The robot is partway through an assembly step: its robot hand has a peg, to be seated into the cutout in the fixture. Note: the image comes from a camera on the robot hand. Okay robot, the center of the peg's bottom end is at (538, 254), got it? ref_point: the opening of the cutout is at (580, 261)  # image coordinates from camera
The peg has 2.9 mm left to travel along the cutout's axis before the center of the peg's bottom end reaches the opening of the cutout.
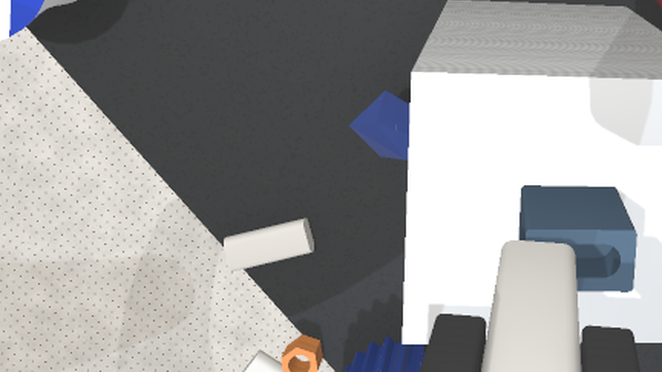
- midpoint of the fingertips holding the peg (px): (532, 349)
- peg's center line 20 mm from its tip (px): (534, 318)
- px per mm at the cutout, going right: 4.3
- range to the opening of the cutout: 14.7 cm
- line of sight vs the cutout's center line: 34 degrees
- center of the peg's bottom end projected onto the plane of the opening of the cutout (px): (536, 246)
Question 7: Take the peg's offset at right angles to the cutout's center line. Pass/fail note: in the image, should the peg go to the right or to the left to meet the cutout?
To the right
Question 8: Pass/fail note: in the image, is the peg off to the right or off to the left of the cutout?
Off to the left
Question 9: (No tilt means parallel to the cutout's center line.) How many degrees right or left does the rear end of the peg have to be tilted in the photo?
6° right.
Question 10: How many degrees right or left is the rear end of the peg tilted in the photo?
6° left.
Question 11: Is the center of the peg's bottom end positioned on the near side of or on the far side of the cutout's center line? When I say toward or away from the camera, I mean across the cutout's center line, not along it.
near side
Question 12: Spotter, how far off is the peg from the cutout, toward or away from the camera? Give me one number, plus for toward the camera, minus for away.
+5.7 mm
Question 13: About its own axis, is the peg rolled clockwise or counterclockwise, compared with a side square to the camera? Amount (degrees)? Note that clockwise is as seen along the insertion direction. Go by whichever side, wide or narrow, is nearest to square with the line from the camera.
0 degrees
